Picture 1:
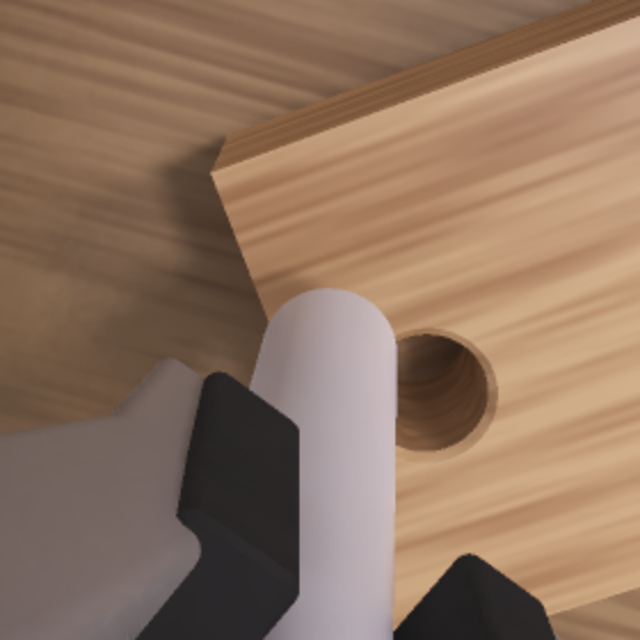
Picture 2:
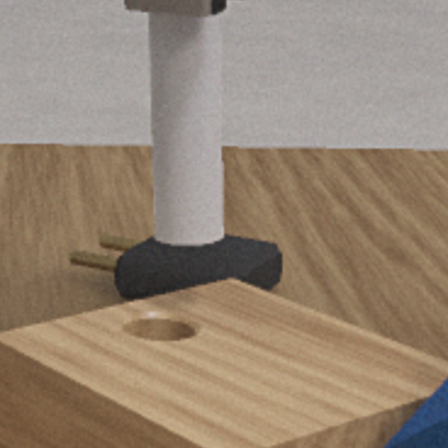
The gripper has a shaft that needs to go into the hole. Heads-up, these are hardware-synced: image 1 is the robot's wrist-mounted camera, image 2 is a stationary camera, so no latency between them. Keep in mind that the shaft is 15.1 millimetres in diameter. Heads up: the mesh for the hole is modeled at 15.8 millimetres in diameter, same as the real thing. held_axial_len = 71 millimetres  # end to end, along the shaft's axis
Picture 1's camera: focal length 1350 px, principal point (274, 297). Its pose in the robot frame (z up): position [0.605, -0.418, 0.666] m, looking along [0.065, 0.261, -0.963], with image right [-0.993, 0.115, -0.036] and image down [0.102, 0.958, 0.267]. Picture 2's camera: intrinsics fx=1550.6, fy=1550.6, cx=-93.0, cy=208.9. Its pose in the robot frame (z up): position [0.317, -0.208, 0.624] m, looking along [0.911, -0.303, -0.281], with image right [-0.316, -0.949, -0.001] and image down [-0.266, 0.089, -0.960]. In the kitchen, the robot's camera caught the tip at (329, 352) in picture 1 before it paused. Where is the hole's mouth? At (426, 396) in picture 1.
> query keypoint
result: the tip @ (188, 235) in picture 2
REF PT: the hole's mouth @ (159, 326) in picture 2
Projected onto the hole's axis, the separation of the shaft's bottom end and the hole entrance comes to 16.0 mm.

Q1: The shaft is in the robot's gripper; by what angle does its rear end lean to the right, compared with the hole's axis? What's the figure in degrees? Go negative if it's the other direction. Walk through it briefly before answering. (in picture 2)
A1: Tip at (188, 235)
30 mm back along its center line: (185, 103)
If it were straight, that would be at (195, 104)
The difference has a component of 10.2 px to the left
At about 4.67 px/mm, that's 10.2 / 4.67 = 2.2 mm
Its rear end leans asin(2.2 / 30) = 4° that way, so its tip points to the right
So: -4
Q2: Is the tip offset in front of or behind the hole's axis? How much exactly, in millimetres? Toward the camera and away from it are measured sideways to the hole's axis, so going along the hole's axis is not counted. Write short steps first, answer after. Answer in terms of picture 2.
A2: Picture 2: tip at (188, 235), hole at (159, 326)
Picture 1: tip at (329, 352), hole at (426, 396)
Let g be the gap along the axis, d the offset away from picture 2's camera, and s the offset to the right in picture 2
s ≈ 5.4 mm
In picture 2 it looks 20.4 mm out along the axis: 0.94 g + 0.35 d = 20.4
In picture 1 it looks -9.6 mm across the axis (right is positive): -0.82 d + 0.58 s = -9.6
Solving: g = 15.9 mm, d = 15.5 mm
So: 15.5 mm behind
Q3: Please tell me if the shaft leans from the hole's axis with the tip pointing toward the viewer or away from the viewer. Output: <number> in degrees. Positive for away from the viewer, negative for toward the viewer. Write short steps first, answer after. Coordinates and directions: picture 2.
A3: If it were straight, the shaft would be seen about 73° from end-on
It's seen about 75° from end-on
Its rear end leans 75 - 73 = 2° away from the viewer, so its tip points toward the viewer
So: -2
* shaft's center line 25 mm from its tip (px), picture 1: (315, 446)
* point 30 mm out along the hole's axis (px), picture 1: (447, 493)
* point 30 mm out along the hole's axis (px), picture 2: (165, 192)
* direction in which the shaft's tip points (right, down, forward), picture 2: [0.07, 0.97, 0.24]
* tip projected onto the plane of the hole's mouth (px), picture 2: (185, 303)
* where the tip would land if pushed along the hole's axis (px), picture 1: (328, 312)
